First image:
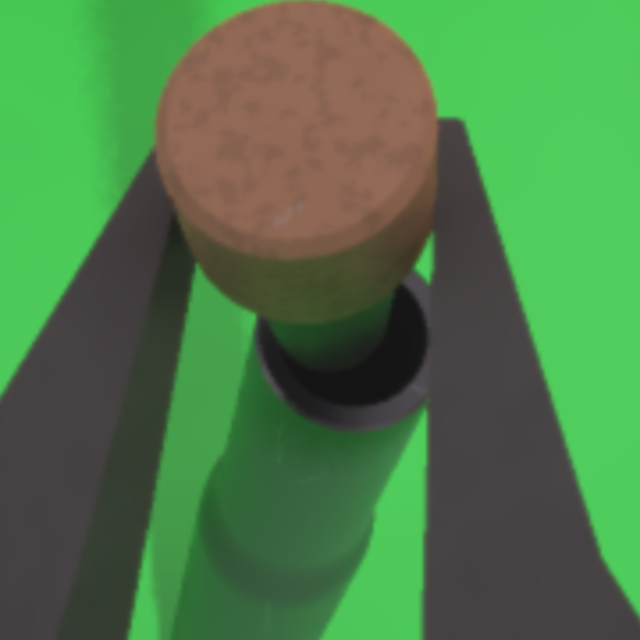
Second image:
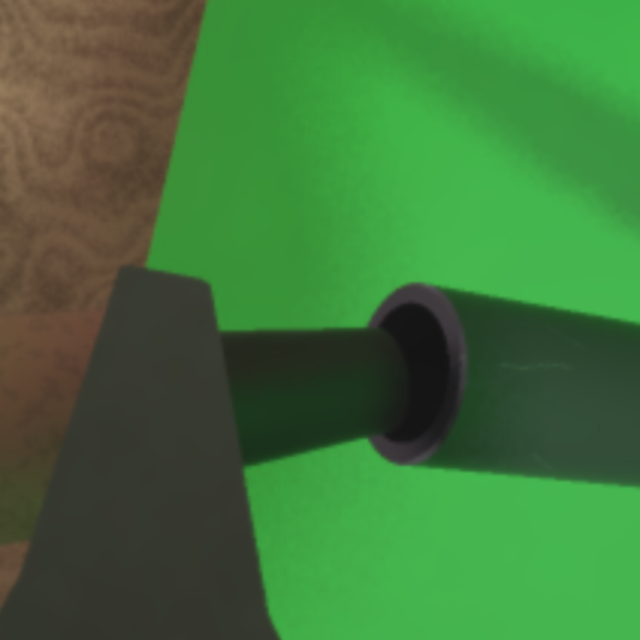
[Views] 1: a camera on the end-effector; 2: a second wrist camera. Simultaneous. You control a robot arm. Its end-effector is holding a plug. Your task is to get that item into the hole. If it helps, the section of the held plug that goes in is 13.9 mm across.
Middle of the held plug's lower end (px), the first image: [331, 313]
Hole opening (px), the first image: [353, 332]
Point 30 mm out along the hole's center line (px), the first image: [410, 178]
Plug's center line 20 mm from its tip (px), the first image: [317, 239]
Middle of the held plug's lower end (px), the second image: [378, 379]
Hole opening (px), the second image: [404, 372]
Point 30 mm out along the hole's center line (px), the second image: [137, 334]
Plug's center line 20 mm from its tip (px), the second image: [203, 402]
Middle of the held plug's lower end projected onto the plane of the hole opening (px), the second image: [389, 381]
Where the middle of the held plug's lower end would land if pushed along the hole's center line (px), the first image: [329, 319]

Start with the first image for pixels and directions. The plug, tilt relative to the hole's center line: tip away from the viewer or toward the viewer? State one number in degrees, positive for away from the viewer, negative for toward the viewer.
+10

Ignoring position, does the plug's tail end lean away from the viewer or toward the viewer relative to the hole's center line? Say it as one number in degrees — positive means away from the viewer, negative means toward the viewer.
-10

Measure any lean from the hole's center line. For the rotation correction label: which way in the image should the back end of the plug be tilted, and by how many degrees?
Right, 8°

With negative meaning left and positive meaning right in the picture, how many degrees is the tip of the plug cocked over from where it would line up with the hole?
8°

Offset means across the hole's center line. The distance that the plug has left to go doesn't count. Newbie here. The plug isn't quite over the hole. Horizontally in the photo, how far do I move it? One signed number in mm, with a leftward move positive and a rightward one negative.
-2.6 mm

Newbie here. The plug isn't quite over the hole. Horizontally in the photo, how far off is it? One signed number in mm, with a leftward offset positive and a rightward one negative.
+2.6 mm
